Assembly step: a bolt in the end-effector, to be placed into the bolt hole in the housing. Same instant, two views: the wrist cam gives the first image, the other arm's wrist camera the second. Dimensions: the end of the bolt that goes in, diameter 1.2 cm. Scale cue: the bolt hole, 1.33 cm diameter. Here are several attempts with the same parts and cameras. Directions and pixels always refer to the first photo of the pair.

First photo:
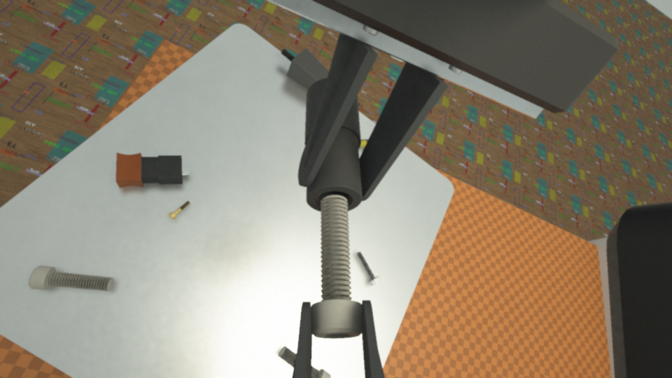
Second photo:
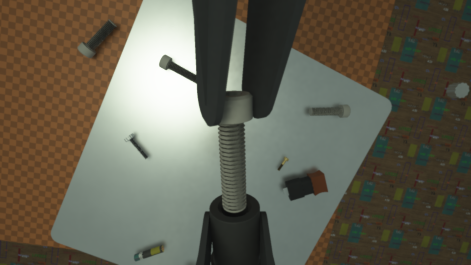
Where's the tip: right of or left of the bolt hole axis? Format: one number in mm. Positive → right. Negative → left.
0.0
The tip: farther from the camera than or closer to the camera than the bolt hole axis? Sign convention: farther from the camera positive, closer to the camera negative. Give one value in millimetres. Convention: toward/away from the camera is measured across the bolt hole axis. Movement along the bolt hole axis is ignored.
0.0
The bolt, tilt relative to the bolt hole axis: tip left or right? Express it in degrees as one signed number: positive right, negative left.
0
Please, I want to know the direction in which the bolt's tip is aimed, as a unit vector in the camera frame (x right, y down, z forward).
[-0.02, -0.85, 0.52]

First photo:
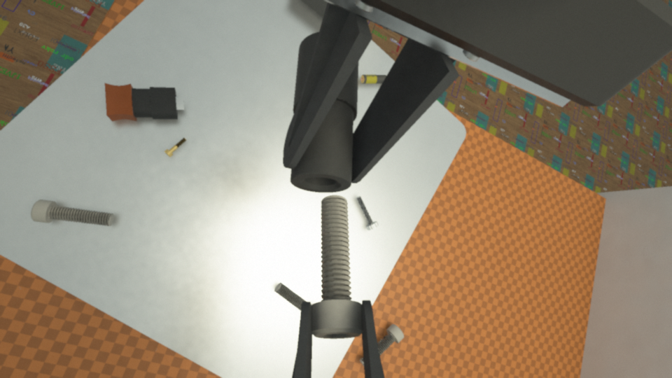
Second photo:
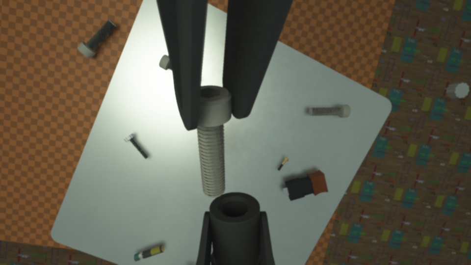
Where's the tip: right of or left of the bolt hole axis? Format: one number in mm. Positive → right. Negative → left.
6.0
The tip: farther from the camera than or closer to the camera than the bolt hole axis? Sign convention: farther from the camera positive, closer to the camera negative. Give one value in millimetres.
13.4
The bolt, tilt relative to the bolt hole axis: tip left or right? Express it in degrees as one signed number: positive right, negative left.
-3
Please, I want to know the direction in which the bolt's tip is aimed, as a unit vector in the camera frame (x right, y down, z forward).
[-0.02, -0.85, 0.52]

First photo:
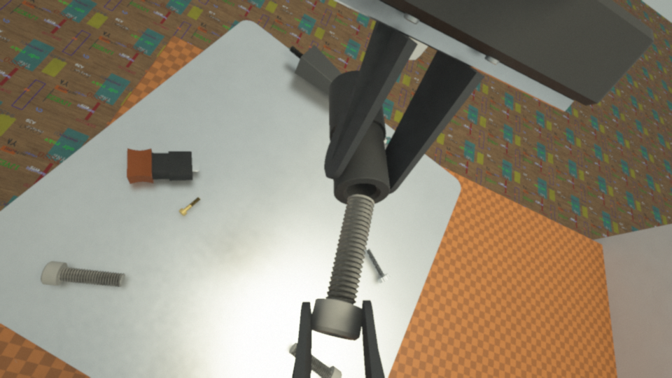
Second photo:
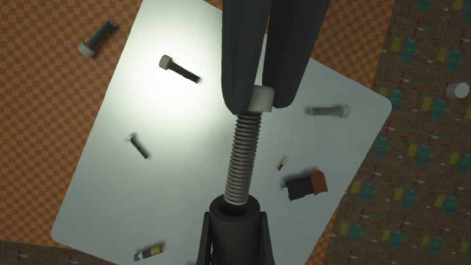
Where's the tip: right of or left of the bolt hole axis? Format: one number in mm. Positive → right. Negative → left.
-0.5
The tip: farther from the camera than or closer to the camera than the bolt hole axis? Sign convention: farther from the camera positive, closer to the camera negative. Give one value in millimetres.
-0.2
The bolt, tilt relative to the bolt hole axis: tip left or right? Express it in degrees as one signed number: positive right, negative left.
14
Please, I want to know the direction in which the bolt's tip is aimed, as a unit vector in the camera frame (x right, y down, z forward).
[0.22, -0.86, 0.46]

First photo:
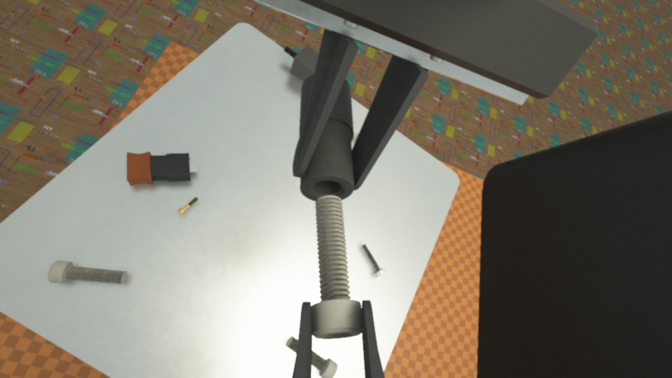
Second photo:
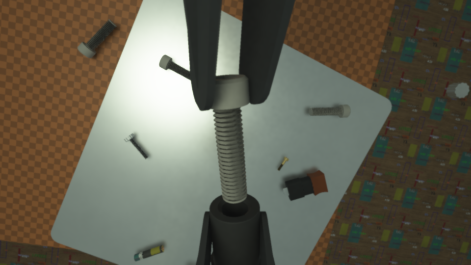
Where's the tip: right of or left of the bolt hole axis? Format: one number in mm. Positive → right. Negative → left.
0.6
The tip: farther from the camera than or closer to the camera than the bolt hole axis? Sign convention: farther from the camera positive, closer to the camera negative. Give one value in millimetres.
-2.6
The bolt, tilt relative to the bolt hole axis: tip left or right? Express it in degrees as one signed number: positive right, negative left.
-3
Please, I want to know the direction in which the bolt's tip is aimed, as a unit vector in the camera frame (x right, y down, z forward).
[-0.07, -0.85, 0.52]
